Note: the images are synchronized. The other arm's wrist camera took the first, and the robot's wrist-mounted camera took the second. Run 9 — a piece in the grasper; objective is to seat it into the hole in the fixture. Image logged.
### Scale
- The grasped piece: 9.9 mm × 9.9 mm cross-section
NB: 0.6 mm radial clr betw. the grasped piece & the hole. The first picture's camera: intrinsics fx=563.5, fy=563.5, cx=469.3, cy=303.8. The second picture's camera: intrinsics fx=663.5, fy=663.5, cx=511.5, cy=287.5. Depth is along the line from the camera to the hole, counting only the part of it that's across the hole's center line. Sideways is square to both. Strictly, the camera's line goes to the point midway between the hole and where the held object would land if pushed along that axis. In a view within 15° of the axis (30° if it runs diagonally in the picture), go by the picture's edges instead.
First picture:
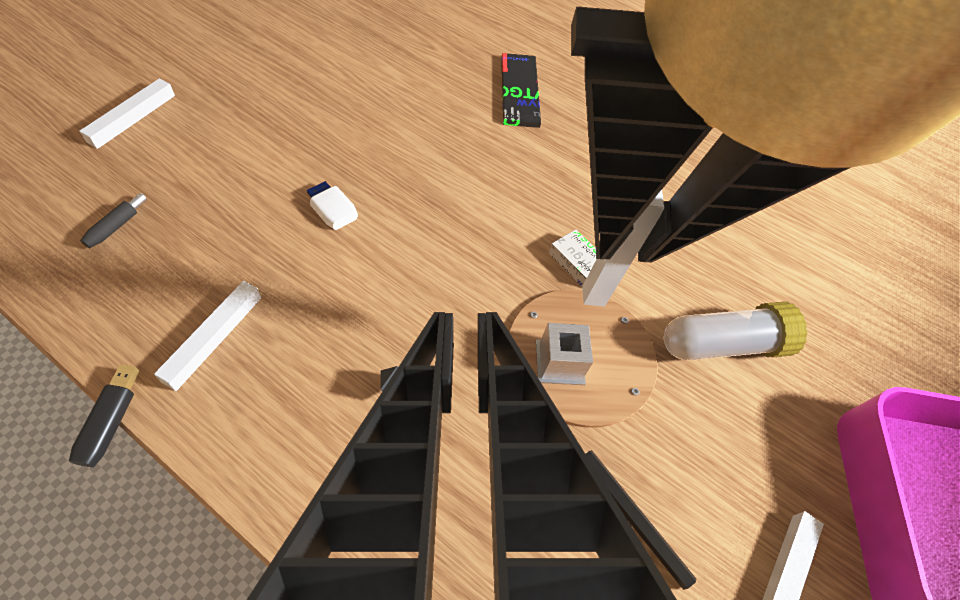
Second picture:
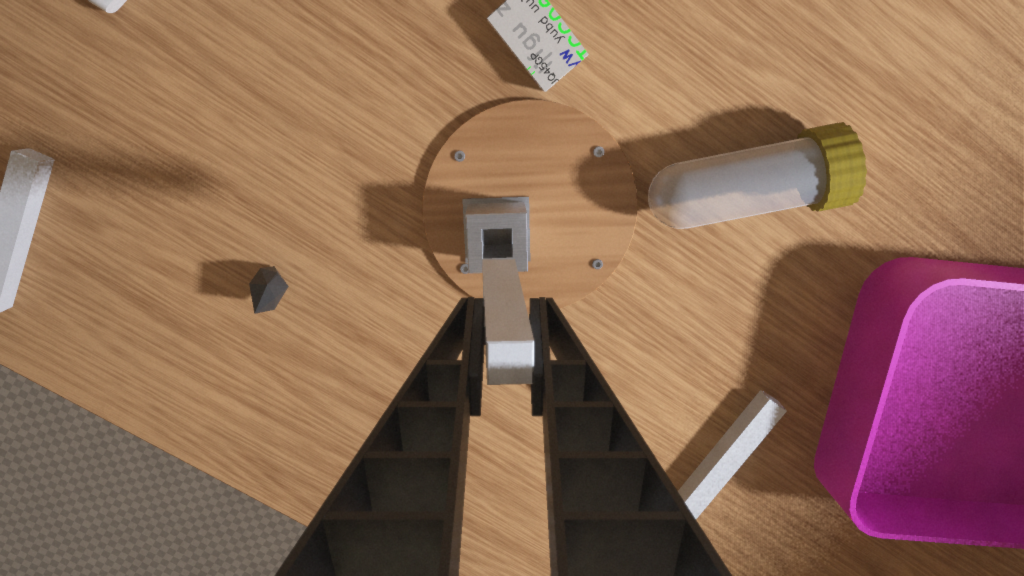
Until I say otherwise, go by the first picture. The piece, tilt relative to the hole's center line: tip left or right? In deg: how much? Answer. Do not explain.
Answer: Left, 1°
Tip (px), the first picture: [593, 296]
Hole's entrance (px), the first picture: [570, 341]
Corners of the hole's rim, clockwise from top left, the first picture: [559, 332], [579, 333], [581, 351], [560, 350]
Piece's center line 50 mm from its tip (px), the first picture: [632, 227]
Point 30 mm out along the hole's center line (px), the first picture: [585, 312]
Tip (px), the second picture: [498, 274]
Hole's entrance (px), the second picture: [497, 243]
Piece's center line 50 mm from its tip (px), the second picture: [506, 333]
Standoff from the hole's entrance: 43.2 mm
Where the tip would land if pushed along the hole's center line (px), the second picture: [497, 242]
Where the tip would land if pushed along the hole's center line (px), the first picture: [570, 341]
